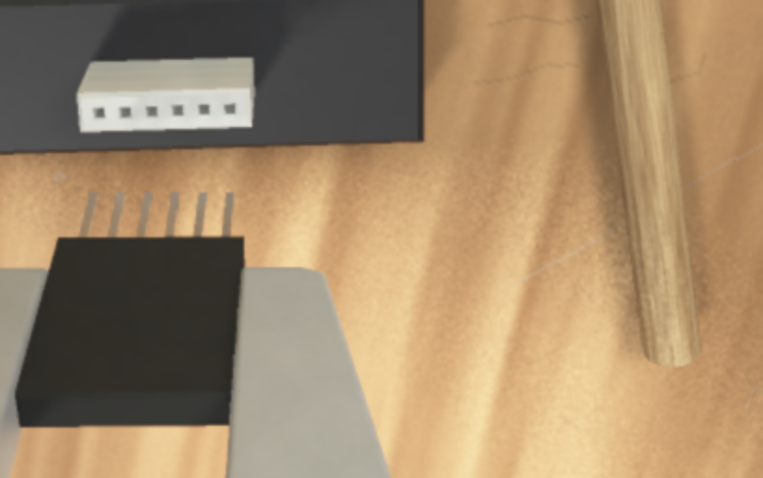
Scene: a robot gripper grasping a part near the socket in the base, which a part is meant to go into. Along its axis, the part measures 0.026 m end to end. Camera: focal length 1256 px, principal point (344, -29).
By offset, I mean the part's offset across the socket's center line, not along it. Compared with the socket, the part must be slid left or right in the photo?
Left
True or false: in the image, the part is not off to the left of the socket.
True
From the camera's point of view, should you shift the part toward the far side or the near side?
The near side
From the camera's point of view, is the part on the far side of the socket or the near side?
The far side
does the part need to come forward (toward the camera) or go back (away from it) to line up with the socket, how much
forward, 5.5 mm
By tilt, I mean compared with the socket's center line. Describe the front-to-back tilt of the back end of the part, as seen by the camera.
Leaning away from the camera
